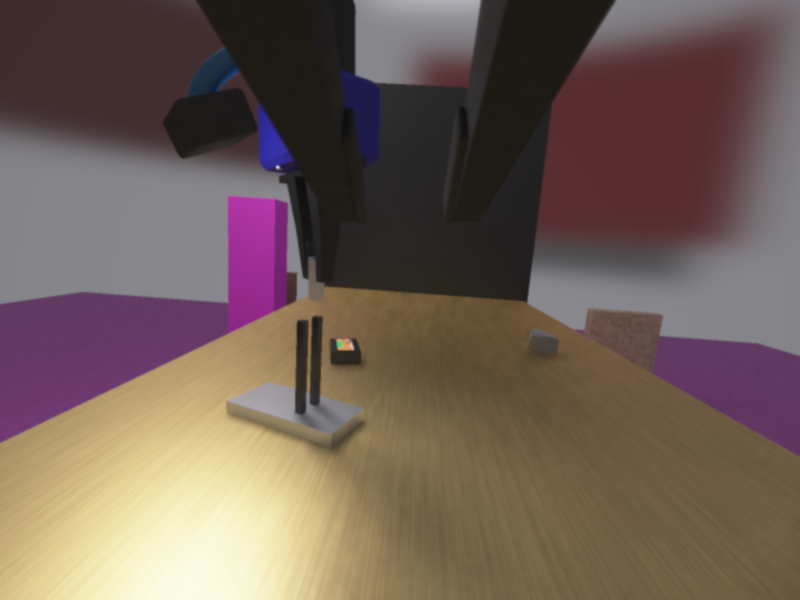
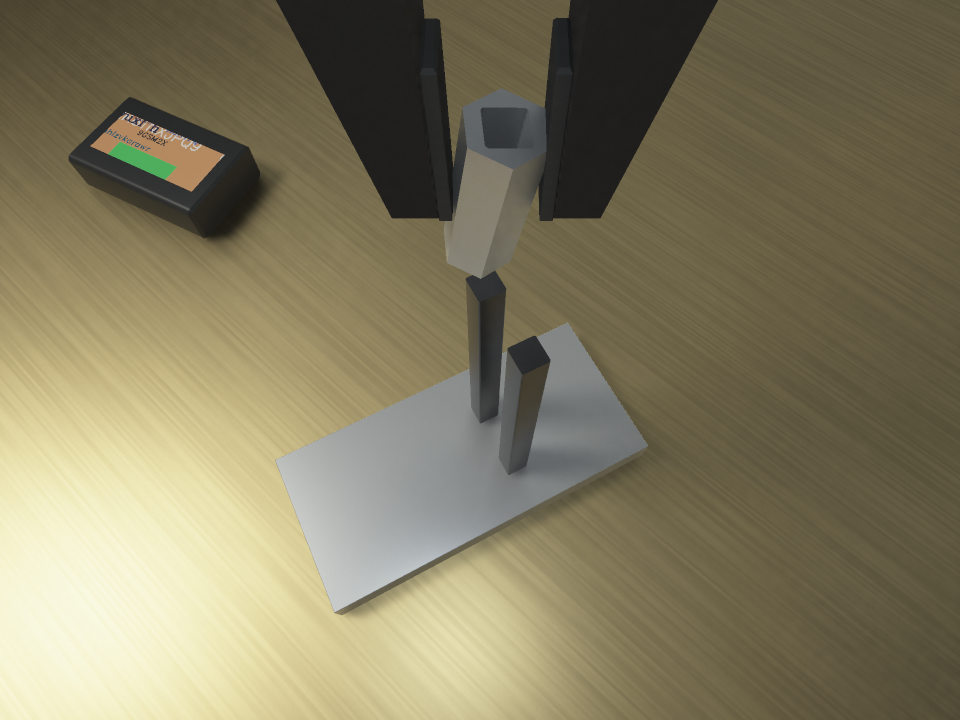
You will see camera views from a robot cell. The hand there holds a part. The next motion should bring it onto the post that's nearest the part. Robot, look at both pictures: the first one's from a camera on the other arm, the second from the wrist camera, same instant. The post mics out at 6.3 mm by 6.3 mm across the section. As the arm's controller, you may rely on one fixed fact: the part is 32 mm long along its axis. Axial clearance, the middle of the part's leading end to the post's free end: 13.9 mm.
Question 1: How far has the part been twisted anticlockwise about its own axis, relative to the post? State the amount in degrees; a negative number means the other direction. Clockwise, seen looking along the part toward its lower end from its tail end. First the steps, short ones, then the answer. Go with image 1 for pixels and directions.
Across its lower end, its midline runs from (309, 300) to (323, 297)
Matched to the post, that would run from (311, 300) to (321, 296)
So it's rolled about 21° clockwise
=> -21

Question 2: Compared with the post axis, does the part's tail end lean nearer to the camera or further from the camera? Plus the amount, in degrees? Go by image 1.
9° nearer

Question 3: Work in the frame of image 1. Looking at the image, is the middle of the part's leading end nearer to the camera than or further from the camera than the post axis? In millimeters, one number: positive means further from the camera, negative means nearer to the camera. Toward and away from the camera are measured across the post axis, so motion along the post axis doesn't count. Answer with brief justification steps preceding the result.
Image 1: lower end at (316, 298), post at (317, 316)
Image 2: lower end at (476, 246), post at (485, 284)
Let g be the gap along the axis, d the offset away from image 1's camera, and s the offset to the right in image 1
s ≈ -1.4 mm
In image 1 it looks 13.8 mm out along the axis: 0.98 g + 0.21 d = 13.8
In image 2 it looks -1.7 mm across the axis (right is positive): -0.9 d + 0.44 s = -1.7
Solving: g = 13.8 mm, d = 1.2 mm
=> 1.2

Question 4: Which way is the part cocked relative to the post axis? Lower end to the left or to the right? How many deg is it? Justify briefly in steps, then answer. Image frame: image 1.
Lower end at (316, 298)
10 mm back along its center line: (316, 286)
If it were straight, that would be at (316, 286)
The difference has a component of 0.3 px to the left
At about 1.33 px/mm, that's 0.3 / 1.33 = 0.2 mm
Its tail end leans asin(0.2 / 10) = 1° that way, so its lower end points to the right
=> 1° right
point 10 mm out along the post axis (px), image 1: (317, 304)
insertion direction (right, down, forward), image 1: [-0.07, 0.99, 0.16]
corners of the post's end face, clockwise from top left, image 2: (464, 278), (492, 266), (507, 289), (479, 302)
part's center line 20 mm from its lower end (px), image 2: (493, 180)
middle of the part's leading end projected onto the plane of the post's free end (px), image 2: (477, 286)
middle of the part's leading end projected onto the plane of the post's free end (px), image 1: (315, 316)

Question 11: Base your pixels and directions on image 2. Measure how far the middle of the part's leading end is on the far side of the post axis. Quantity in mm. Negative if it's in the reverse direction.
-0.7

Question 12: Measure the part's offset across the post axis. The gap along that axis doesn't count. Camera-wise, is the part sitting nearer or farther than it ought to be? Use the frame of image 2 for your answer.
nearer
